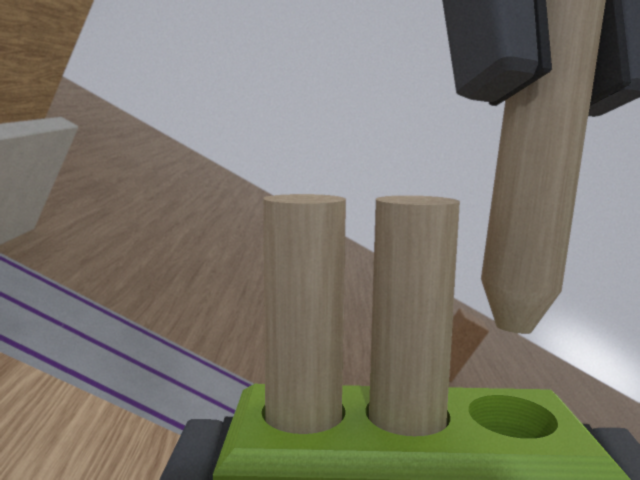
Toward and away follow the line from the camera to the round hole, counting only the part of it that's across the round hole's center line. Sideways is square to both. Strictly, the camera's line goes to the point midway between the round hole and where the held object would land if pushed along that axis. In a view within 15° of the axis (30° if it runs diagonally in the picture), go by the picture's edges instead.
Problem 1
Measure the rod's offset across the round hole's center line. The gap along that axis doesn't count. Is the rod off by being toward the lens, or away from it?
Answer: Away from the lens, 3.4 mm.

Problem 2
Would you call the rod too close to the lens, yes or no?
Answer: No

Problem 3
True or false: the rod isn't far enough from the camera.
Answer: False

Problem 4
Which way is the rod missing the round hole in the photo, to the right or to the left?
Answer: It's missing it to the left.

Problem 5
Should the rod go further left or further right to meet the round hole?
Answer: right

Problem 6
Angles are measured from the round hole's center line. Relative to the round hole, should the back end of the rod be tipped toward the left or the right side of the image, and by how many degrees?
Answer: Toward the left side, 3 degrees

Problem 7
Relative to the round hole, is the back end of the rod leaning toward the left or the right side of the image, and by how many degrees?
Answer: Toward the right side, 3 degrees

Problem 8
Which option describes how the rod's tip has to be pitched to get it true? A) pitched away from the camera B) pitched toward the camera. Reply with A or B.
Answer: A

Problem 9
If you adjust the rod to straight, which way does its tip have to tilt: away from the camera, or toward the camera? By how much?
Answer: Away from the camera, 8 degrees
